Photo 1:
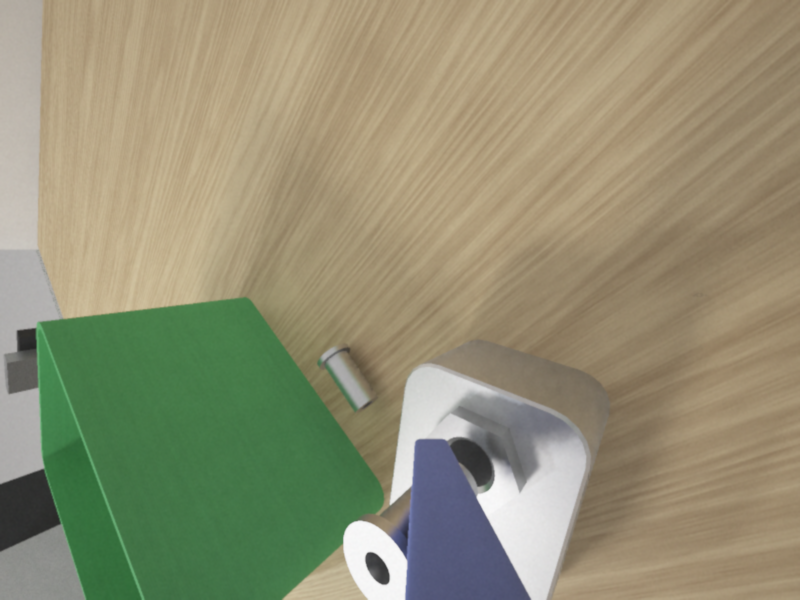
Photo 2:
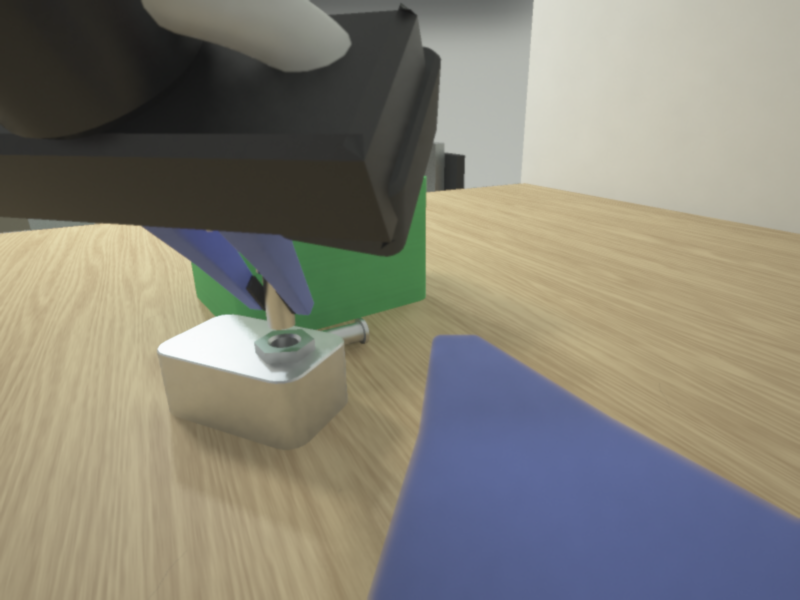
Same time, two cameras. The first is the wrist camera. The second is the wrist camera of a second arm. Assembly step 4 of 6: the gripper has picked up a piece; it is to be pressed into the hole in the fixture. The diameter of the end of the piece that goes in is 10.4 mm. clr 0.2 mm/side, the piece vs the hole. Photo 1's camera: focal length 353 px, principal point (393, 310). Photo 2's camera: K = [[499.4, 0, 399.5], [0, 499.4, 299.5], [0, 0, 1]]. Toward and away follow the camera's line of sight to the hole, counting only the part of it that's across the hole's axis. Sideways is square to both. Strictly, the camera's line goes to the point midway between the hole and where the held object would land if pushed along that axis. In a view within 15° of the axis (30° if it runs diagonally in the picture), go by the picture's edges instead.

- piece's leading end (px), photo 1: (453, 483)
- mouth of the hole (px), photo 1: (466, 465)
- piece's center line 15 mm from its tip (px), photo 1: (411, 530)
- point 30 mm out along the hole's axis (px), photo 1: (378, 560)
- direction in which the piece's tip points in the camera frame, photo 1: [0.61, -0.14, 0.78]
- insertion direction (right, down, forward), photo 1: [0.61, -0.14, 0.78]
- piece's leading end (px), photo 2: (281, 324)
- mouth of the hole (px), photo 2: (284, 340)
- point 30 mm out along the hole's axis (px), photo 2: (276, 267)
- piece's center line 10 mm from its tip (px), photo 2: (279, 300)
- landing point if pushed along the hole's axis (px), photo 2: (283, 341)
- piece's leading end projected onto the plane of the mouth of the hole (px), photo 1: (469, 466)
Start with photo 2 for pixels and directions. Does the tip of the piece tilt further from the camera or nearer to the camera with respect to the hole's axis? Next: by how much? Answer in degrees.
0.0 degrees
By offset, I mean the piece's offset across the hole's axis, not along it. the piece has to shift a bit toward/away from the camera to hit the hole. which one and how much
away, 0.6 mm
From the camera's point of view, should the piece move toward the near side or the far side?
Toward the far side.
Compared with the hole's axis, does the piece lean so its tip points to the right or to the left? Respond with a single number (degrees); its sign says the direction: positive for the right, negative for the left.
-0.1
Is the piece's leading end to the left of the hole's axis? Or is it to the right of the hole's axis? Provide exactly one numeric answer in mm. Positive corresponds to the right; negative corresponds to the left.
-0.3
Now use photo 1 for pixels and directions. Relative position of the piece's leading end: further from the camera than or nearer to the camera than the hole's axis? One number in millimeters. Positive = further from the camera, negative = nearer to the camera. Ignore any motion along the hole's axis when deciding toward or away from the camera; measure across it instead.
-0.4
